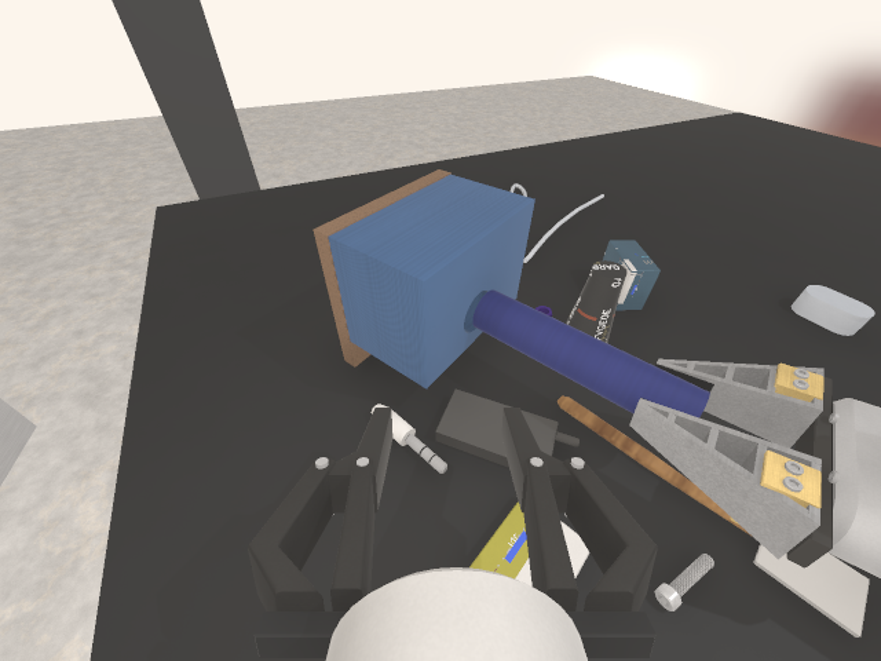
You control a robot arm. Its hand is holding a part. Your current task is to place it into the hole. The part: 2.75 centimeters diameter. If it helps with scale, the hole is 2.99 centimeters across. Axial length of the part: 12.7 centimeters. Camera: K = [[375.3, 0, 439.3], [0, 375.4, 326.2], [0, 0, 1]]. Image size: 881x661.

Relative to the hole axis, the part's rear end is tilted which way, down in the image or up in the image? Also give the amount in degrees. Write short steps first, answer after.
Tip at (485, 308)
50 mm back along its center line: (554, 344)
If it were straight, that would be at (556, 342)
The difference has a component of 2.8 px down in the image
At about 1.68 px/mm, that's 2.8 / 1.68 = 1.7 mm
Its rear end leans asin(1.7 / 50) = 2° that way, so its tip points up in the image
=> 2° down
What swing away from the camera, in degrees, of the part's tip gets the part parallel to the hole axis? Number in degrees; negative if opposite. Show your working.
If it were straight, the part would be seen about 69° from end-on
It's seen about 67° from end-on
Its rear end leans 69 - 67 = 2° closer to the camera, so its tip points farther from the camera
=> -2
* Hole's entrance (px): (477, 311)
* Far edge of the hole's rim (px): (484, 315)
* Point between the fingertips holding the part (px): (644, 391)
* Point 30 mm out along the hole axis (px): (518, 331)
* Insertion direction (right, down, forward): [-0.80, -0.42, 0.44]
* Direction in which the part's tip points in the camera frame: [-0.77, -0.44, 0.46]
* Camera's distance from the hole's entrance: 24.3 cm
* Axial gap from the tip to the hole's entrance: 1.4 mm
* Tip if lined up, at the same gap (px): (478, 312)
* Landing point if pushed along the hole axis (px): (483, 308)
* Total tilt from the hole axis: 2°
